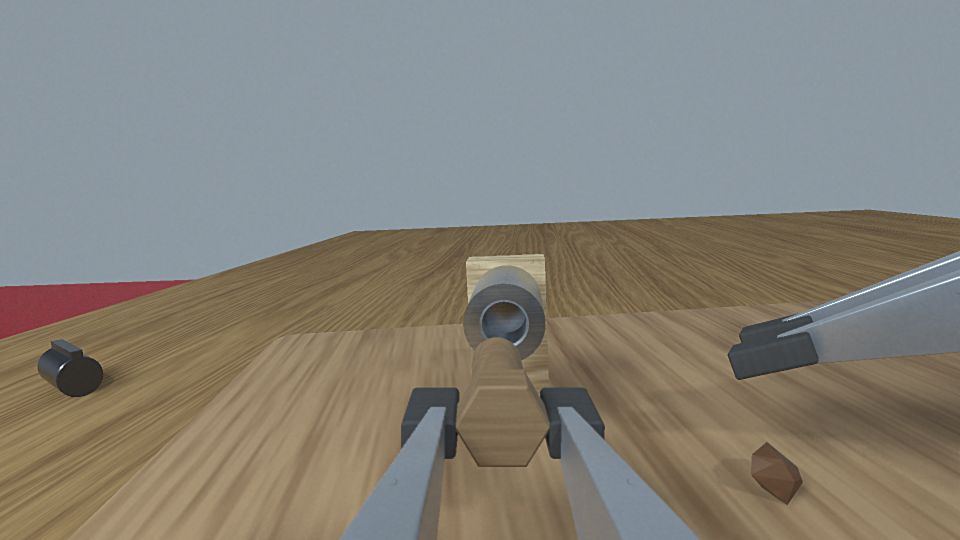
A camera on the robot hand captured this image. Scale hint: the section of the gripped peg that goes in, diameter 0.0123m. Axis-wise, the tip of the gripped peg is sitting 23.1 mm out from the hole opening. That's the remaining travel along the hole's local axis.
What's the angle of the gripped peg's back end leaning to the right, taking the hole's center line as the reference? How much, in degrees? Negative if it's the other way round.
3.7
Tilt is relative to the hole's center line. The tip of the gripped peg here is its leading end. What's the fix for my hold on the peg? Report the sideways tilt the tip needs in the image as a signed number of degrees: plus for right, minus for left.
3.7°
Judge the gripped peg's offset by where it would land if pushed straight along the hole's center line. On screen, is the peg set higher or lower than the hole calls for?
lower
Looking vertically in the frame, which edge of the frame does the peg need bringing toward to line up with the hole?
The top edge
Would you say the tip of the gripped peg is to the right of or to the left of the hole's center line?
Left
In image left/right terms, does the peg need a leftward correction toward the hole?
No
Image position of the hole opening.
(504, 324)
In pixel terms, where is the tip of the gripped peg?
(496, 361)
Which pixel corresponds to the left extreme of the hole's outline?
(481, 323)
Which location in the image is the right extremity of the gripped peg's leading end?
(520, 361)
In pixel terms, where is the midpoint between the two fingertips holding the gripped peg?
(499, 403)
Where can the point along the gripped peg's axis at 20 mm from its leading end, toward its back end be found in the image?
(499, 387)
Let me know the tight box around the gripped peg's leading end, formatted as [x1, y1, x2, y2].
[472, 337, 520, 384]
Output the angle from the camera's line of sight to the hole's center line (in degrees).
13.9
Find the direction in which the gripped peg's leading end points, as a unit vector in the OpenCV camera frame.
[0.00, -0.15, 0.99]
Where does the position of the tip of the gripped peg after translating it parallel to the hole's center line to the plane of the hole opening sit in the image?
(499, 337)
